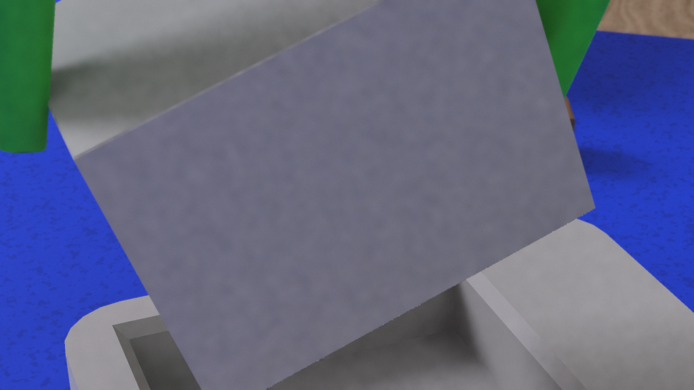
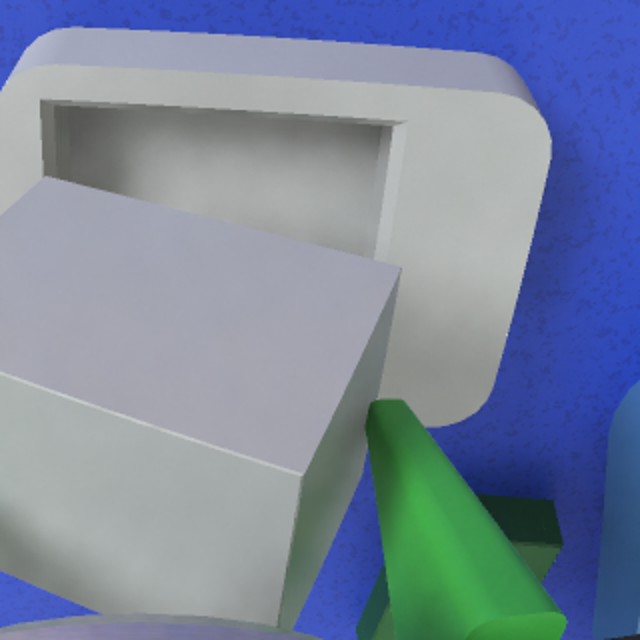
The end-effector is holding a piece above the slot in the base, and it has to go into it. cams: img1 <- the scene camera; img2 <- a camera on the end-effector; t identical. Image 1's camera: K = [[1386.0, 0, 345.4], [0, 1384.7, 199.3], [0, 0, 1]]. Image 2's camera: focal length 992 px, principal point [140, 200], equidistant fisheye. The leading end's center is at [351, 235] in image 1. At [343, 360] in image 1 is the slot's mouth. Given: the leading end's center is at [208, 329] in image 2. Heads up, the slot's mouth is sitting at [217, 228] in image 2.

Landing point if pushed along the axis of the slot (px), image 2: [217, 246]
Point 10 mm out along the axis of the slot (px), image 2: [213, 260]
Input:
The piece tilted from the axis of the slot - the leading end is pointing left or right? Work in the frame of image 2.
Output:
Right
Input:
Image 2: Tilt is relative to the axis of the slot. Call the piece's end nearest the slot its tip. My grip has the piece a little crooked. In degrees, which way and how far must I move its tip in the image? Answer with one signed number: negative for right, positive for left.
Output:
19.3°
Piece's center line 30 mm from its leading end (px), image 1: [278, 64]
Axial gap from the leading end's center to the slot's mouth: 24 mm
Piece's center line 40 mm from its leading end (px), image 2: [86, 501]
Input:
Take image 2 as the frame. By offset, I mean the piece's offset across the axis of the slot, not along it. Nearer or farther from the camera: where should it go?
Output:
nearer
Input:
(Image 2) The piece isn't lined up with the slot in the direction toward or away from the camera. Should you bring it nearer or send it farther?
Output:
Nearer
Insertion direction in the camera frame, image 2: [0.12, -0.51, 0.85]
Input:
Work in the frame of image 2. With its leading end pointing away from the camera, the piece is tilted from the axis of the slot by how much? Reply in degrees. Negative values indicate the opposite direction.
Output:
-1.7
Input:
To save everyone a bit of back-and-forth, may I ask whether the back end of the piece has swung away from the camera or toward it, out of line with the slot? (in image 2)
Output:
Away
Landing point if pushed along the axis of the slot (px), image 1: [353, 373]
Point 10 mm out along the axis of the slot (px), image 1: [342, 305]
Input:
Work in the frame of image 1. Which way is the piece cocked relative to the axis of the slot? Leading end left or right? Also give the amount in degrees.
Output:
Right, 17.8°
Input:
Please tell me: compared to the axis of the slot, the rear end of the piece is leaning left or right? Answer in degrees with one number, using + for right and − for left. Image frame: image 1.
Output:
-17.8
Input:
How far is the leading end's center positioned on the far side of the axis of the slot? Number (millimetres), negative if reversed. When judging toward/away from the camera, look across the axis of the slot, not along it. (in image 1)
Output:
-3
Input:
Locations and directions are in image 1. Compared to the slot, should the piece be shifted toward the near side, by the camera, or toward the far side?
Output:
Toward the far side, 3 mm.
